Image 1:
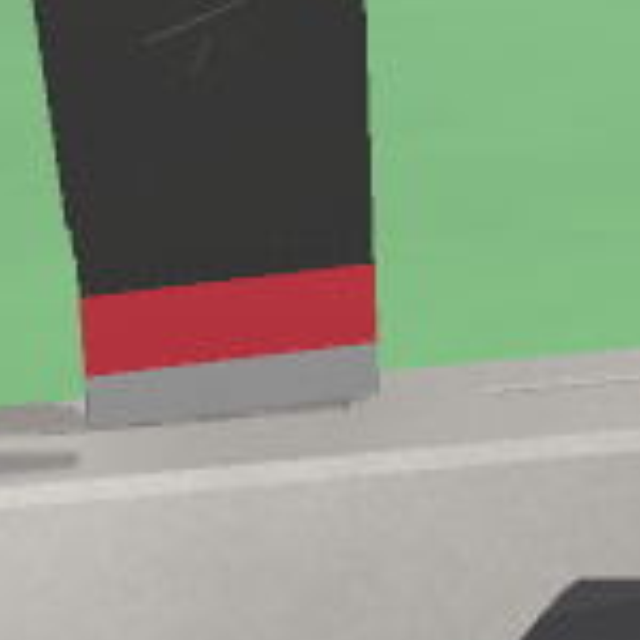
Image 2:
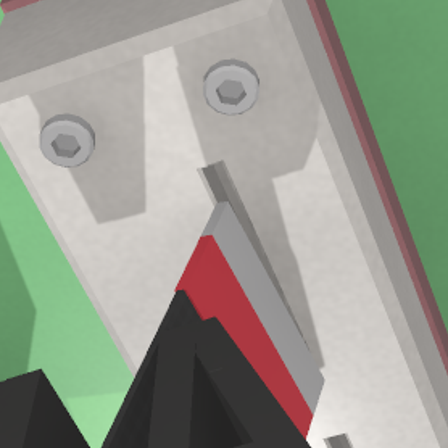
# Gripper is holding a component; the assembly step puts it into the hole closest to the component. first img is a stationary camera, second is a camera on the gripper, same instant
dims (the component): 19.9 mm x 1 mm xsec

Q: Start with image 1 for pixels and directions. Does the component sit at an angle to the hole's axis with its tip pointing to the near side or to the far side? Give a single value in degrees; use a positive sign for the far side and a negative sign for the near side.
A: 17.1
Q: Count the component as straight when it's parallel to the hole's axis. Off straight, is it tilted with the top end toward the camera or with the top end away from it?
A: Top toward
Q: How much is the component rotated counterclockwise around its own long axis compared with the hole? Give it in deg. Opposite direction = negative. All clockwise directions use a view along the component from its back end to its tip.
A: 3.8
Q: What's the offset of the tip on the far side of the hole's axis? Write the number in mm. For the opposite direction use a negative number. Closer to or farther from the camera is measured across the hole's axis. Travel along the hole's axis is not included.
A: 0.5
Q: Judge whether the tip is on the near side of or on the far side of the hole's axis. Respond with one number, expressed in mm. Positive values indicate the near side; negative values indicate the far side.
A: -0.5
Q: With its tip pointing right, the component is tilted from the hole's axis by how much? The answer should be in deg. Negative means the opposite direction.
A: -1.3
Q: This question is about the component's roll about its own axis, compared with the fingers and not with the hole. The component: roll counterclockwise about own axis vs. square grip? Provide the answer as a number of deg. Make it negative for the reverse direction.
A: 3.8
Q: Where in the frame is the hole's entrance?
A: (193, 418)
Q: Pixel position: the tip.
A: (233, 407)
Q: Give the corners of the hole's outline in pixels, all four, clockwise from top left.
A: (41, 429), (343, 401), (345, 407), (42, 435)
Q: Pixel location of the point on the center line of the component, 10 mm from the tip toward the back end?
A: (226, 278)
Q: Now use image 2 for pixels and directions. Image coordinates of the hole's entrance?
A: (257, 268)
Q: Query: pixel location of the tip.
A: (273, 295)
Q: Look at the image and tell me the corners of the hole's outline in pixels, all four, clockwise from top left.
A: (201, 170), (221, 164), (308, 356), (290, 361)
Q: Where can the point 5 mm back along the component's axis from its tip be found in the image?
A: (256, 339)
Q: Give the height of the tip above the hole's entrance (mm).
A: 0.4 mm
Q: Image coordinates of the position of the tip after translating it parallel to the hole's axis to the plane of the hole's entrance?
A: (273, 292)
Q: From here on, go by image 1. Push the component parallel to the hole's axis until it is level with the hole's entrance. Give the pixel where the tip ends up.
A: (233, 413)
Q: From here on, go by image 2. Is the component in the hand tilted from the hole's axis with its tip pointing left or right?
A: Right
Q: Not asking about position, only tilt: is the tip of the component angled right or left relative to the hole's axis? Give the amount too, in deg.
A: Right, 16.0 deg
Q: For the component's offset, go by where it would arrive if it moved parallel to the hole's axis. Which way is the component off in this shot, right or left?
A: It's off to the right.
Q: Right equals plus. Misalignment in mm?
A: 1.3 mm
